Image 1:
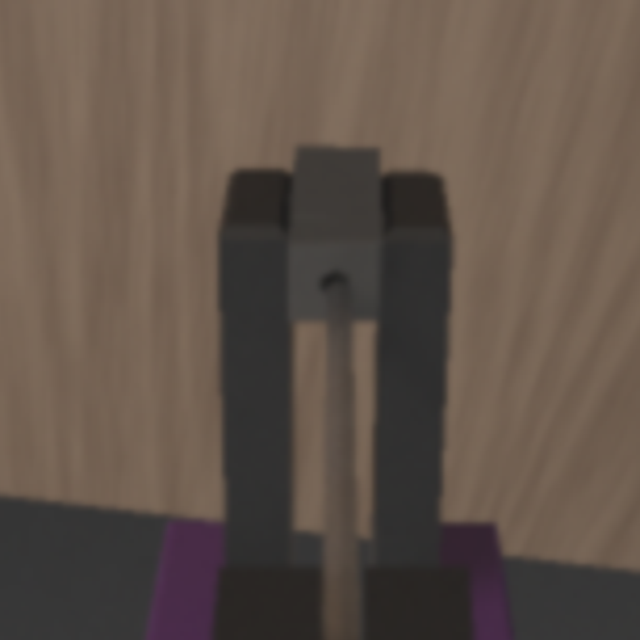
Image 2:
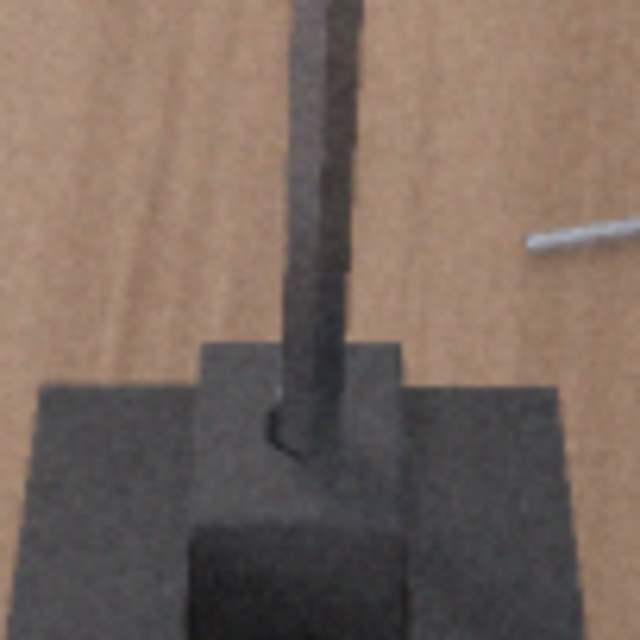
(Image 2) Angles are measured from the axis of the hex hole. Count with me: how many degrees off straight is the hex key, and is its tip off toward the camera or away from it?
4 degrees, toward the camera.
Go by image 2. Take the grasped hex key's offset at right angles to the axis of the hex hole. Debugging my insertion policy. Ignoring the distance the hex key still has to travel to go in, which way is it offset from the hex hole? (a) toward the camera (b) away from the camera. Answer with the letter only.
a
